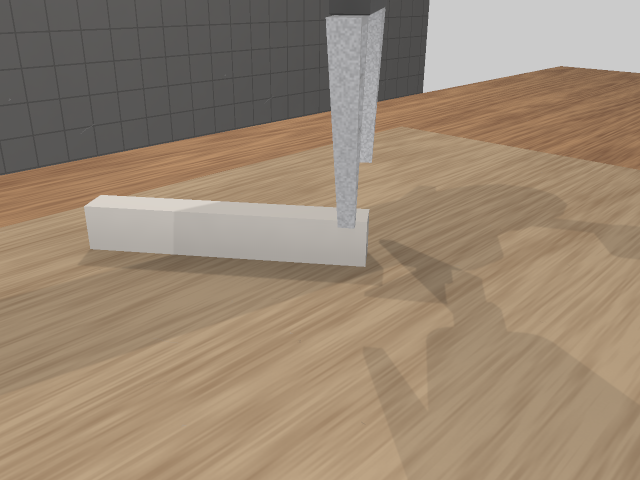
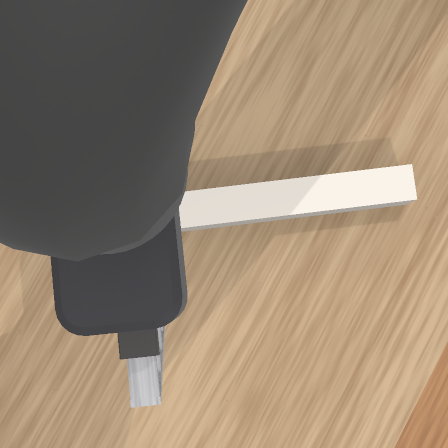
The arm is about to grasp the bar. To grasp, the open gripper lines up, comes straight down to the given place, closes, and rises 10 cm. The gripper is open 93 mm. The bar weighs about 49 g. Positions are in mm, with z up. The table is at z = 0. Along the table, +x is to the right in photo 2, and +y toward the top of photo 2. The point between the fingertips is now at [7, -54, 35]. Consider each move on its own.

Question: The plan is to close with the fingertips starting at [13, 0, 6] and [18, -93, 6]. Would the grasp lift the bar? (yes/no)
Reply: yes

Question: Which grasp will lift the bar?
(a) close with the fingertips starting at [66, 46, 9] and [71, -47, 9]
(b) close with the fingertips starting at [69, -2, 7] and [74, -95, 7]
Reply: (b)

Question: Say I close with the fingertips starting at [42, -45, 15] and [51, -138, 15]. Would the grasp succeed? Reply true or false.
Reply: false
